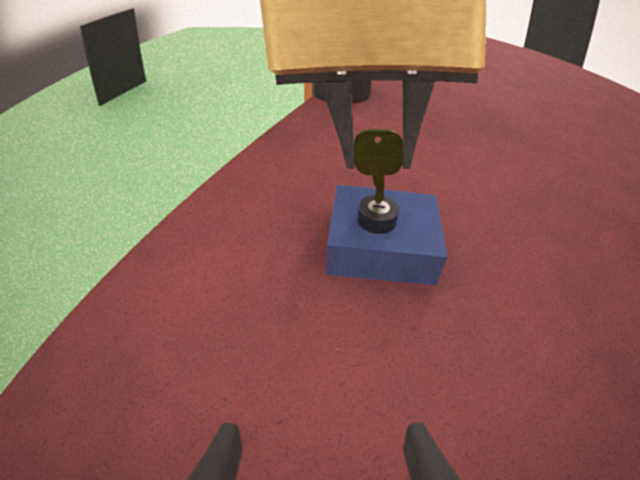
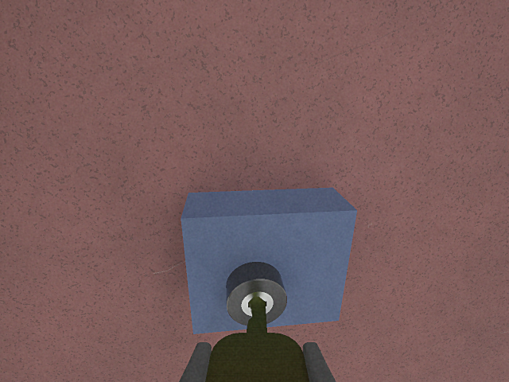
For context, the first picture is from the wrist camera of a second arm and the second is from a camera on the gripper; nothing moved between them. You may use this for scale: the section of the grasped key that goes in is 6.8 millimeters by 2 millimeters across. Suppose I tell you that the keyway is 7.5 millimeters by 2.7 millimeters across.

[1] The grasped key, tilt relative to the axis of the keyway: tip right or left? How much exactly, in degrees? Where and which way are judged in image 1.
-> 7° right
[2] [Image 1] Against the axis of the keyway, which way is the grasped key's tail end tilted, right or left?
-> Left
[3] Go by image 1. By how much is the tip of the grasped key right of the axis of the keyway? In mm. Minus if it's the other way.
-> -0.8
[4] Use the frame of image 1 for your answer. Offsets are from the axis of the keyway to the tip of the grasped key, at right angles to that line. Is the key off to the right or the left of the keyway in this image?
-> The left
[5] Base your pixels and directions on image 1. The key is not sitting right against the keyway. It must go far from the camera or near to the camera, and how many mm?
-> Near to the camera, by 3.2 mm.
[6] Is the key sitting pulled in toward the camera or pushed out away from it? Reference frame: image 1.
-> Pushed out away from the camera, 3.2 mm.
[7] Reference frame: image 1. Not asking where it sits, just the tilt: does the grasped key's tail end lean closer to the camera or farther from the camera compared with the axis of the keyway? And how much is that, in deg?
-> 7° farther
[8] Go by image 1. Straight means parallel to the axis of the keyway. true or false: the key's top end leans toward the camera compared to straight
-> false
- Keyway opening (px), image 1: [379, 206]
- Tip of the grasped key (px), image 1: [378, 202]
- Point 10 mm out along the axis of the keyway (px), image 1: [381, 193]
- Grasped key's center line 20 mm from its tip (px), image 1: [378, 173]
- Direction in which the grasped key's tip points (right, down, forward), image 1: [0.08, 0.81, 0.58]
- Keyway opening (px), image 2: [257, 304]
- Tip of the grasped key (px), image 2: [256, 298]
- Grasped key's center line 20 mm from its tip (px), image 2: [256, 338]
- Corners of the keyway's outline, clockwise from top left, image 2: [248, 302], [266, 300], [266, 306], [248, 307]
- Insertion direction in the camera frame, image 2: [-0.12, -0.37, 0.92]
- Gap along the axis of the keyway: 0.4 mm
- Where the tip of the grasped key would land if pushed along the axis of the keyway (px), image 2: [256, 298]
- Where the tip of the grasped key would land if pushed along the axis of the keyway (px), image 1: [378, 203]
